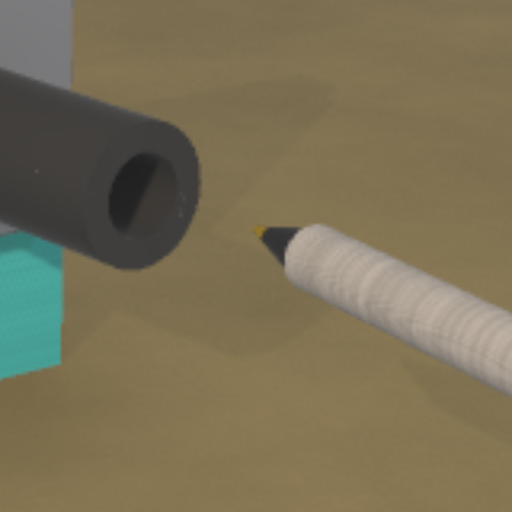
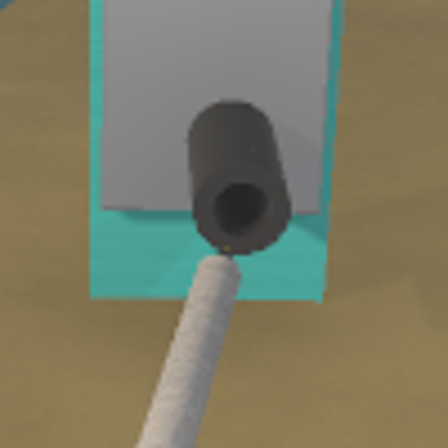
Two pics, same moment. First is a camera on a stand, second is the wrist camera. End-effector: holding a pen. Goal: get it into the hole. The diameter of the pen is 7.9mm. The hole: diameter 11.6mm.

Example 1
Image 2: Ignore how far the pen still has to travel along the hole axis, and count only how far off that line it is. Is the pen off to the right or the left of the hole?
It's off to the left.

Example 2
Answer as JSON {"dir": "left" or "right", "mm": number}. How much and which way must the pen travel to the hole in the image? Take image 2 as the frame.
{"dir": "right", "mm": 4}

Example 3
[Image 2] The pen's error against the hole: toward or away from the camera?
Toward

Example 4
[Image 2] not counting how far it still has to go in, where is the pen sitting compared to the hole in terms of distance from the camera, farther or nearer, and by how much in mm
nearer, 3 mm

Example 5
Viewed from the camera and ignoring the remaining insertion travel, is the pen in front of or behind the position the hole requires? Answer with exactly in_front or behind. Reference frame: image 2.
in_front

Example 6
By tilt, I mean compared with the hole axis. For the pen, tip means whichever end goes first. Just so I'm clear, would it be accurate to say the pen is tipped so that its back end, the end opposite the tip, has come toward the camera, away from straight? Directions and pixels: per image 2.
Yes

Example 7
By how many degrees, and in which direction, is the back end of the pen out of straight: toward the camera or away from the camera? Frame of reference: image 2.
2°, toward the camera

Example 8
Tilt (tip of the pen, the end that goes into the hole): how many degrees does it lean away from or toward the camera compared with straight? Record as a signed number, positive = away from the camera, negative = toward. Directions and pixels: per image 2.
2°

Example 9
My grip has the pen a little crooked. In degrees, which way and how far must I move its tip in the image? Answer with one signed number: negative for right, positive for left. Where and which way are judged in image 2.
10°

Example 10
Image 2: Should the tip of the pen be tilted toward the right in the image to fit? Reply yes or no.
no
